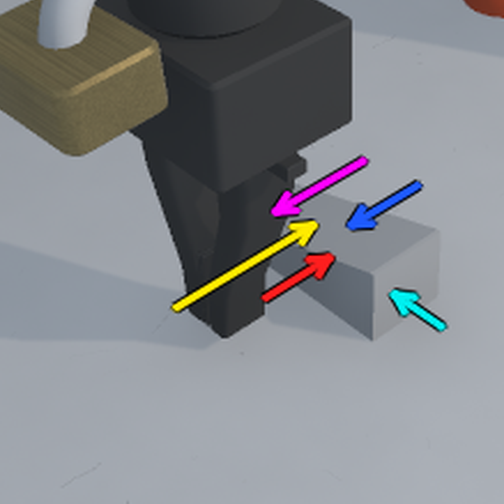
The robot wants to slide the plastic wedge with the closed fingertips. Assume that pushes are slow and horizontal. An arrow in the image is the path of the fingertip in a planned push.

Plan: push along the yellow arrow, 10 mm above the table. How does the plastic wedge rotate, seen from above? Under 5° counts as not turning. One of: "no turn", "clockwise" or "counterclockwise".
clockwise
